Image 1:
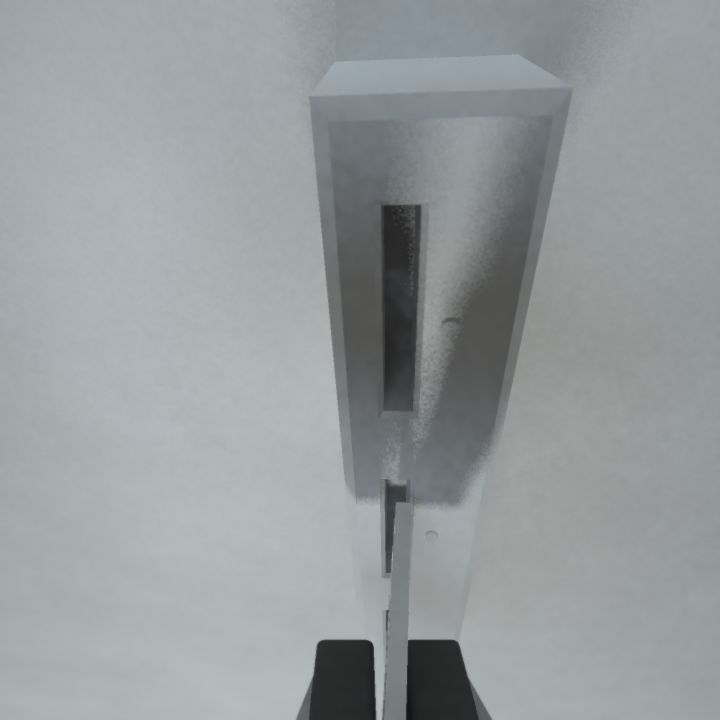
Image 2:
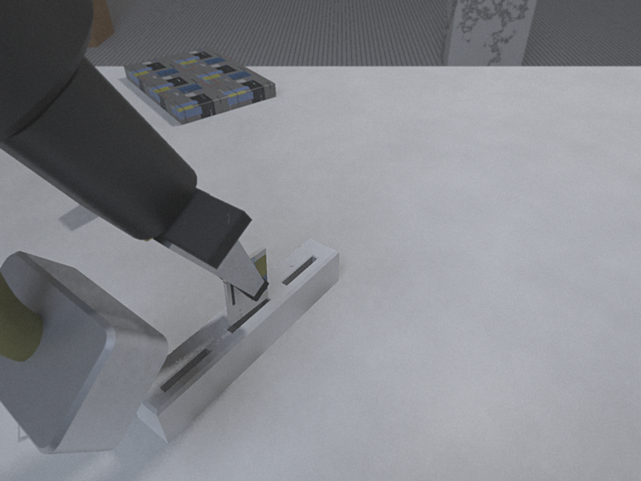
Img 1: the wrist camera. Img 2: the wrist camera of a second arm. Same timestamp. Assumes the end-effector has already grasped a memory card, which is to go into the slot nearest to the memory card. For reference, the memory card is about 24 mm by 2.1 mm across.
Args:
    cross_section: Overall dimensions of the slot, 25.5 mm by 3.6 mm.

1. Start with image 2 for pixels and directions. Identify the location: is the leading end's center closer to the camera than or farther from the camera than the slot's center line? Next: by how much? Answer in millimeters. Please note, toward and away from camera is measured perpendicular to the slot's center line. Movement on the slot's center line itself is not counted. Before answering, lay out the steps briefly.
Image 2: leading end at (248, 310), slot at (248, 313)
Image 1: leading end at (399, 547), slot at (396, 534)
Let g be the gap along the axis, d the offset away from image 2's camera, and s the offset to the right in image 2
s ≈ 0.3 mm
In image 2 it looks 1.7 mm out along the axis: 0.68 g + 0.73 d = 1.7
In image 1 it looks 0.4 mm across the axis (right is positive): 0.77 d - 0.64 s = 0.4
Solving: g = 1.7 mm, d = 0.8 mm
Answer: Farther, 0.8 mm
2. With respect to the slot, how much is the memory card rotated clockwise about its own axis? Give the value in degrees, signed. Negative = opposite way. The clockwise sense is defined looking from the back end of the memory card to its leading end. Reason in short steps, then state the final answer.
Across its leading end, its midline runs from (229, 324) to (266, 296)
Matched to the slot, that would run from (230, 325) to (265, 295)
So it's rolled about 2° clockwise
Answer: 2
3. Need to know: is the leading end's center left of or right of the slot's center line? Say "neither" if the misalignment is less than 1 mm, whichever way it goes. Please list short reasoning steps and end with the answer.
Leading end at (248, 310), slot at (248, 313)
Gap along the axis ≈ 1.7 mm
Pushed straight in, it lands at (249, 312)
Its miss has a component of 0.7 px right
Scale that way ≈ 2.13 px/mm
Offset = 0.7 / 2.13 = 0.3 mm
Answer: neither
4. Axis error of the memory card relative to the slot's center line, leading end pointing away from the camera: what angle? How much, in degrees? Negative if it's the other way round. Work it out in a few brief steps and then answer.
Leading end at (248, 310)
10 mm back along its center line: (247, 295)
If it were straight, that would be at (246, 295)
The difference has a component of 0.3 px closer to the camera
At about 1.53 px/mm, that's 0.3 / 1.53 = 0.2 mm
Its back end leans asin(0.2 / 10) = 1° that way, so its leading end points farther from the camera
Answer: 1
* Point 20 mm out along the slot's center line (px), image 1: (397, 683)
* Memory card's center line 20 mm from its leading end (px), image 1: (392, 702)
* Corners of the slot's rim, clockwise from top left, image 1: (384, 482), (410, 482), (406, 577), (385, 576)
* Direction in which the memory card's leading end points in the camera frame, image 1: [0.10, -0.64, 0.77]
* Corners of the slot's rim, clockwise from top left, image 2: (226, 328), (264, 296), (269, 299), (232, 332)
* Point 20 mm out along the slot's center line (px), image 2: (243, 283)
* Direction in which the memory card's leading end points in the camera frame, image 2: [-0.04, 0.77, 0.64]
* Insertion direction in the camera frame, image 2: [0.01, 0.78, 0.63]
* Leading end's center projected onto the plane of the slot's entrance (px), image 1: (399, 537)
